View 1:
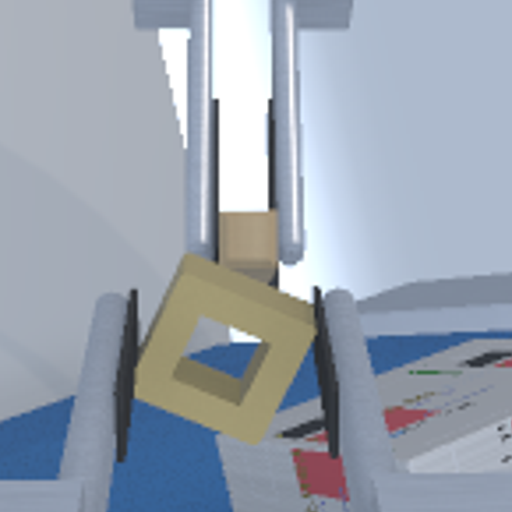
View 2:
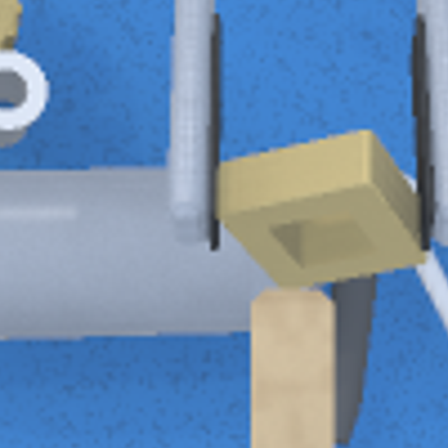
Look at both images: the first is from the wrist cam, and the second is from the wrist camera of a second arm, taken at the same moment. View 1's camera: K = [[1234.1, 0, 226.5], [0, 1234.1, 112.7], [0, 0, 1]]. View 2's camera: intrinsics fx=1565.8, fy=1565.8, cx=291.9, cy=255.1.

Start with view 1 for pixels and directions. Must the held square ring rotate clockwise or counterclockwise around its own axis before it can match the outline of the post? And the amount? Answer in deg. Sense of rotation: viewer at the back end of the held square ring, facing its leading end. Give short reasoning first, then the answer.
Across its leading end, its midline runs from (157, 309) to (286, 362)
Matched to the post, that would run from (151, 335) to (293, 336)
So it's rolled about 24° clockwise
Answer: Counterclockwise, 24°
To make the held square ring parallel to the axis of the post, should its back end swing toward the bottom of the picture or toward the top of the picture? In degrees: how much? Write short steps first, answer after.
Leading end at (222, 336)
10 mm back along its center line: (220, 370)
If it were straight, that would be at (222, 335)
The difference has a component of 35.2 px toward the bottom of the picture
At about 7.52 px/mm, that's 35.2 / 7.52 = 4.7 mm
Its back end leans asin(4.7 / 10) = 28° that way, so its leading end points toward the top of the picture
Answer: Up, 28°
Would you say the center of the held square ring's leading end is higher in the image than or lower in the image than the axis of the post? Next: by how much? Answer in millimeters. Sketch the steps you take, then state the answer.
Leading end at (222, 336), post at (248, 238)
Gap along the axis ≈ 6.3 mm
Pushed straight on, it lands at (222, 336)
Its miss has a component of 98.6 px toward the bottom of the picture
Scale that way ≈ 6.74 px/mm
Offset = 98.6 / 6.74 = 14.6 mm
Answer: Lower, 14.6 mm
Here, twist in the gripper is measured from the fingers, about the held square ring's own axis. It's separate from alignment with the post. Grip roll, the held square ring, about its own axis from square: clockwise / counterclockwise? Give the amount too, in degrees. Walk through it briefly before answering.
Across its leading end, its midline runs from (157, 309) to (286, 362)
Square in the fingers, that would run from (151, 336) to (293, 336)
So it's rolled about 25° clockwise
Answer: Clockwise, 25°
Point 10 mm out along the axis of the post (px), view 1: (249, 231)
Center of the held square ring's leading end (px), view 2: (324, 240)
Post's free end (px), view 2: (292, 290)
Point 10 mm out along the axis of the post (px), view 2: (292, 201)
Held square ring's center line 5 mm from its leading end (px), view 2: (324, 205)
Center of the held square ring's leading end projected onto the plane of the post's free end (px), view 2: (324, 292)
